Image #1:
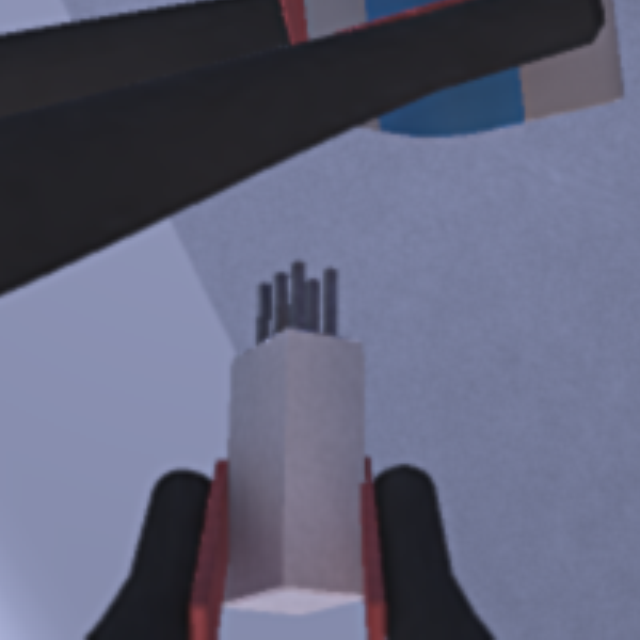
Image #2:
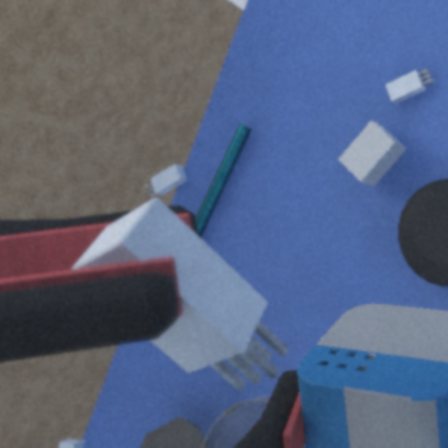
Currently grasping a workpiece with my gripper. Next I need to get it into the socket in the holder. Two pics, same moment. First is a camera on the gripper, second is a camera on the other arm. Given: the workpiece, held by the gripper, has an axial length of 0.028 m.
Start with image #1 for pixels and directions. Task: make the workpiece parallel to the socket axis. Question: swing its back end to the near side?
No
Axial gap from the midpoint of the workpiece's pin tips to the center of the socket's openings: 11.1 mm
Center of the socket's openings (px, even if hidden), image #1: (455, 122)
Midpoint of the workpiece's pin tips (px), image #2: (263, 369)
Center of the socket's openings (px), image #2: (346, 359)
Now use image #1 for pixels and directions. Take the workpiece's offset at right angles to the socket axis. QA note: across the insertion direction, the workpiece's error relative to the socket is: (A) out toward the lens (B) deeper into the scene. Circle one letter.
A
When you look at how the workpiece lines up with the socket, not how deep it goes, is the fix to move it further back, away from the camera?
Yes
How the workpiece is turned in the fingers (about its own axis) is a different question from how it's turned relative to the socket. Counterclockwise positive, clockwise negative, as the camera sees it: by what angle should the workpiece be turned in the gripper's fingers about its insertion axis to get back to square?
29.9°
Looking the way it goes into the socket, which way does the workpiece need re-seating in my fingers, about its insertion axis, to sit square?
Counterclockwise
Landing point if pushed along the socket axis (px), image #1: (284, 163)
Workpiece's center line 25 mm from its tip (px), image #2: (131, 250)
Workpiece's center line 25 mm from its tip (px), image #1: (292, 561)
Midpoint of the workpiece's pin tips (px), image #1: (297, 277)
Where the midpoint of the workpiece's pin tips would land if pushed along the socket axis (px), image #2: (272, 442)
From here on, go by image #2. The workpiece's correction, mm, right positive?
12.7 mm
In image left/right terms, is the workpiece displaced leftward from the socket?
Yes
